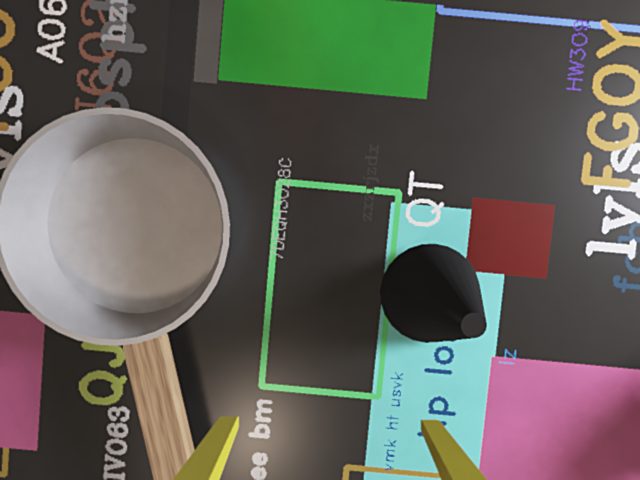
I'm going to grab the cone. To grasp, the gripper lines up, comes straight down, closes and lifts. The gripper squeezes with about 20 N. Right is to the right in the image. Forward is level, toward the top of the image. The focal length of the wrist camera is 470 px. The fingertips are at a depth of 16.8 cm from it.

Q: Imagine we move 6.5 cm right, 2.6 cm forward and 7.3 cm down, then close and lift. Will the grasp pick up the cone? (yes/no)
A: yes
